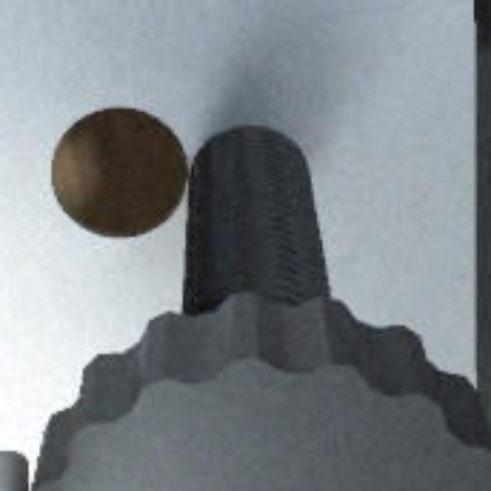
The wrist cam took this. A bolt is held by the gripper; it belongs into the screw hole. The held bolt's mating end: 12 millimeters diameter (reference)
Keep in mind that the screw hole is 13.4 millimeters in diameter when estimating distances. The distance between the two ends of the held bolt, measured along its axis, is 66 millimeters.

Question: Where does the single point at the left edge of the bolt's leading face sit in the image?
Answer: (189, 186)
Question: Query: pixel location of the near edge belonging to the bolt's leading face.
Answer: (242, 124)
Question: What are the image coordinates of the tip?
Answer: (248, 180)
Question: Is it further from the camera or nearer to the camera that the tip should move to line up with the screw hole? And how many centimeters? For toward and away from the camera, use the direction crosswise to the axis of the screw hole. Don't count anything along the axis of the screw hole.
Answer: Nearer, 0.2 cm
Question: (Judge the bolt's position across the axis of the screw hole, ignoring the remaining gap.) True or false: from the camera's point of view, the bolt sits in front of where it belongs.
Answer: False
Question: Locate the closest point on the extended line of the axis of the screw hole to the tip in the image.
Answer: (119, 175)
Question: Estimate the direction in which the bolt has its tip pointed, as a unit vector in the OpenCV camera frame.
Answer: [0.06, -0.40, 0.92]
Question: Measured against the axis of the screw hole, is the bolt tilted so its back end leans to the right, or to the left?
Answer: Left
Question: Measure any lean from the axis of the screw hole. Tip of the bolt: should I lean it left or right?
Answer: Left.
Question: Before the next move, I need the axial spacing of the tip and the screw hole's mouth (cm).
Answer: 0.1 cm
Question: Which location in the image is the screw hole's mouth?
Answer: (119, 173)
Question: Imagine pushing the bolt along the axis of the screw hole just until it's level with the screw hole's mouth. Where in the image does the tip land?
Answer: (248, 178)
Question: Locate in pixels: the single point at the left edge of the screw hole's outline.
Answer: (51, 183)
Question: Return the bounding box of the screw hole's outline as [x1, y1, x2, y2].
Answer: [50, 107, 188, 238]
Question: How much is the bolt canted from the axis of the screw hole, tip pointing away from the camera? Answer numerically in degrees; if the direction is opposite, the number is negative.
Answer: -1.3
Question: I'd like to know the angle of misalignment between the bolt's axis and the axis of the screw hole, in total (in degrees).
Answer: 3.9°
